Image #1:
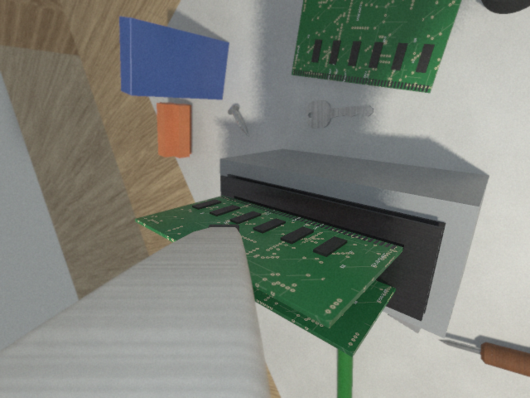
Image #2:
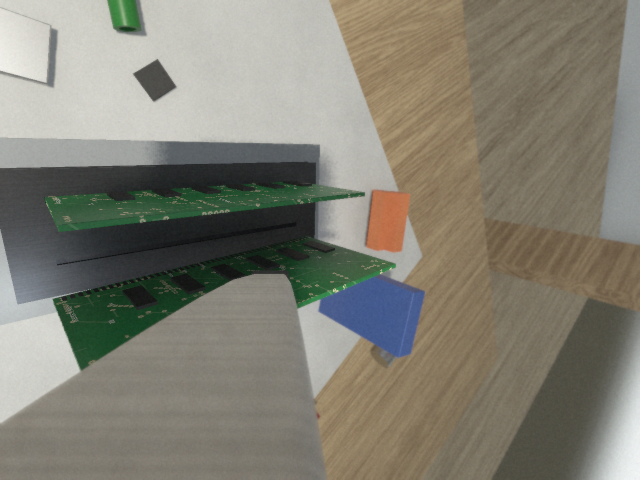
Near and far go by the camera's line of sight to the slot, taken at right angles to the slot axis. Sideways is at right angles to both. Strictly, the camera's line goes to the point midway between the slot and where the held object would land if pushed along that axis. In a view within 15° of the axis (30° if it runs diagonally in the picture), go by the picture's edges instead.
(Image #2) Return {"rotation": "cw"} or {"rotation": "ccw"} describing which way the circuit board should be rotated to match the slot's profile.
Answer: {"rotation": "cw"}
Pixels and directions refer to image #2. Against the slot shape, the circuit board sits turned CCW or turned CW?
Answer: CCW
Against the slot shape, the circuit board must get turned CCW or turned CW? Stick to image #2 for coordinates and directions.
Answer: CW
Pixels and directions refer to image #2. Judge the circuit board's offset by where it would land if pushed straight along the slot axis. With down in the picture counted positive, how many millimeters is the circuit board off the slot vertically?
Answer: 6 mm
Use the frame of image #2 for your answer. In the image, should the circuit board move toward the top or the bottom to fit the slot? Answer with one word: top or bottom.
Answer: top
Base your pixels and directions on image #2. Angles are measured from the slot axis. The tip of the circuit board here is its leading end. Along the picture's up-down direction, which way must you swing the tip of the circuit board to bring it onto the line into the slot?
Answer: Upward
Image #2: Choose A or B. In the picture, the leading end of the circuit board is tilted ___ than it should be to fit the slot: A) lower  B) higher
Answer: A
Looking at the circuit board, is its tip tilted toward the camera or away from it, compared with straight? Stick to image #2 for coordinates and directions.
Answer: toward
